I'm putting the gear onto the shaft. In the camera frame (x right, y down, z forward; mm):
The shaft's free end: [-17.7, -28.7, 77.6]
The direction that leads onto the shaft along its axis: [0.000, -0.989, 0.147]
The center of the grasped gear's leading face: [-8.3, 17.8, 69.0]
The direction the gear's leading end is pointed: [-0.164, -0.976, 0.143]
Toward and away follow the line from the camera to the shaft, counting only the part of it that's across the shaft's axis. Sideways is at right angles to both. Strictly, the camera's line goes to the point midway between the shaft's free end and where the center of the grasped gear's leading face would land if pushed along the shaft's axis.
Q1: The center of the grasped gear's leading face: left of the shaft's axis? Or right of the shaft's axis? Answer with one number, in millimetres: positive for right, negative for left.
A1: 8.9

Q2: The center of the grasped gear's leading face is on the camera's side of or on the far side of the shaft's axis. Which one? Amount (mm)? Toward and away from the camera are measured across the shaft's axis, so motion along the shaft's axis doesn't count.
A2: 3.4 mm to the camera's side

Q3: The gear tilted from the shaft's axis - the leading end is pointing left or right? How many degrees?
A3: 9° left
